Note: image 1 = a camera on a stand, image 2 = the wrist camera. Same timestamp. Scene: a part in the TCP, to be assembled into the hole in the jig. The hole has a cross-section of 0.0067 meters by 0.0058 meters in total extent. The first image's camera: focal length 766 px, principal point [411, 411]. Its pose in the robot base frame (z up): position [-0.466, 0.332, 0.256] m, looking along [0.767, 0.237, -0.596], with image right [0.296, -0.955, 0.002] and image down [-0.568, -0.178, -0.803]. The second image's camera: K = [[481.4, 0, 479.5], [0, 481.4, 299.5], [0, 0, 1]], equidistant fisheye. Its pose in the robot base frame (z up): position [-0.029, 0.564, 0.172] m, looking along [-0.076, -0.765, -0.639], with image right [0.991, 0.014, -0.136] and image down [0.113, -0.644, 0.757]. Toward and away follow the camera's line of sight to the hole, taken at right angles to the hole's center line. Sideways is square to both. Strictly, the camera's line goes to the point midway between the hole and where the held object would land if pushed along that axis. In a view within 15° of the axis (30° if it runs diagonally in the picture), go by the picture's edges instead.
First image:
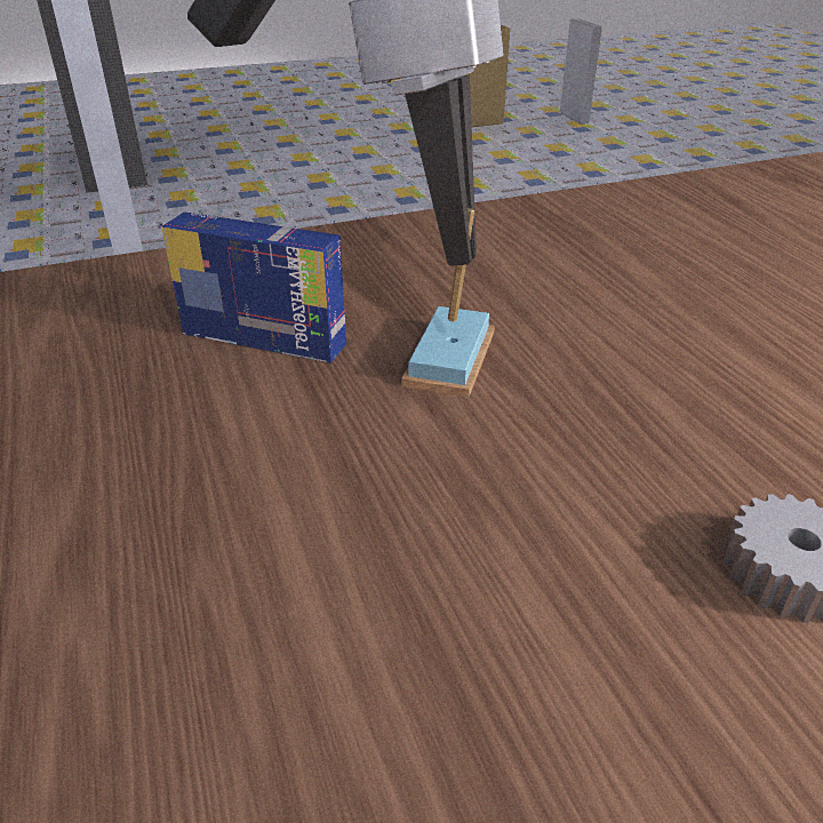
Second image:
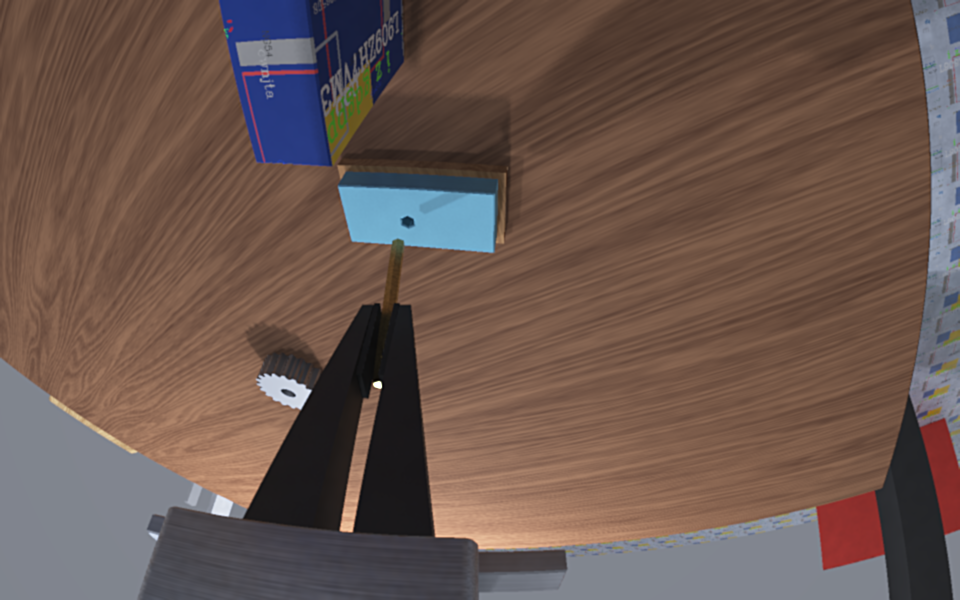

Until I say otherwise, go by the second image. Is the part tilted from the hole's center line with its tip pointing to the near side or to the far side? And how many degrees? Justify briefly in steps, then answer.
If it were straight, the part would be seen about 46° from end-on
It's seen about 48° from end-on
Its back end leans 48 - 46 = 2° to the far side, so its tip points to the near side
Answer: 2 degrees to the near side

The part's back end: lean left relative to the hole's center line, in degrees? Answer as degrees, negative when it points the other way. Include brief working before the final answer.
Tip at [398, 242]
50 mm back along its center line: [384, 344]
If it were straight, that would be at [364, 337]
The difference has a component of 21.5 px right
At about 2.77 px/mm, that's 21.5 / 2.77 = 7.8 mm
Its back end leans asin(7.8 / 50) = 9° that way, so its tip points left
Answer: -9
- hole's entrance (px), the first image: [452, 339]
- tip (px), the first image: [452, 320]
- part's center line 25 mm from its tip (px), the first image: [458, 280]
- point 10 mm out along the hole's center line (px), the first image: [453, 325]
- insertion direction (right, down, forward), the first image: [0.00, 0.80, 0.60]
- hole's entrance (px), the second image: [407, 222]
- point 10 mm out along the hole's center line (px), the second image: [402, 237]
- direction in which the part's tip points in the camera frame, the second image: [0.00, -0.81, 0.58]
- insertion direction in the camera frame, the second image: [0.14, -0.76, 0.64]
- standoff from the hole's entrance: 13.7 mm
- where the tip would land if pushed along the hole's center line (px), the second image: [406, 221]
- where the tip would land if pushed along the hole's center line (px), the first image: [451, 340]

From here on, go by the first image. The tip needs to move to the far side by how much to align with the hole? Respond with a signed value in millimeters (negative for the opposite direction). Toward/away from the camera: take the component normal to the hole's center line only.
0.5
